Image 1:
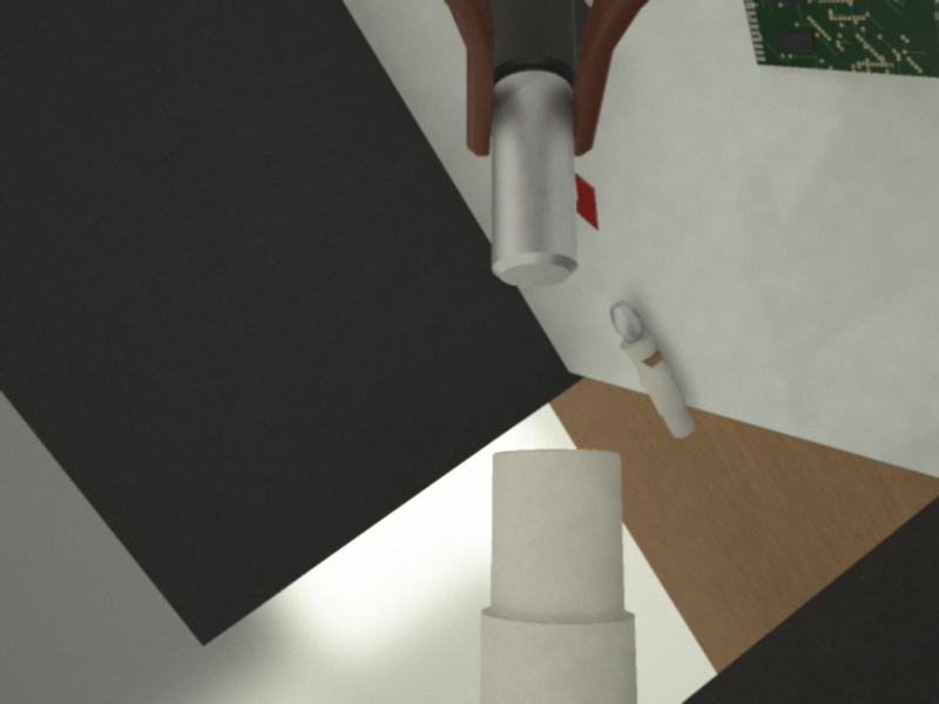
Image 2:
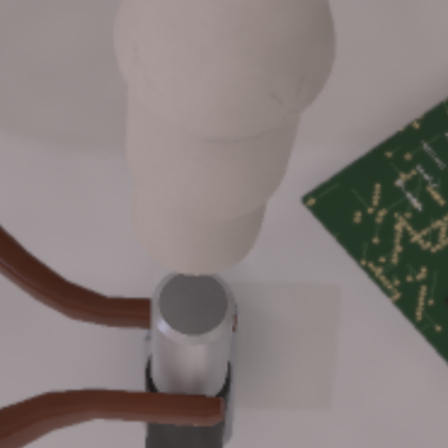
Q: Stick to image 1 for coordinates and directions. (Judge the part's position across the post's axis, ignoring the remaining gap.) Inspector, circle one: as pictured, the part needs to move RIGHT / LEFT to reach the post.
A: Left
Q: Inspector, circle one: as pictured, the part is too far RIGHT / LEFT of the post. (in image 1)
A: Right
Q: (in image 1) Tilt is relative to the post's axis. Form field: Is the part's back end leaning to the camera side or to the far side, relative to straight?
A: The back end leans 2.2° to the far side.
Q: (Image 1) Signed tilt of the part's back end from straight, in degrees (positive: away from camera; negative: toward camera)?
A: +2.2°
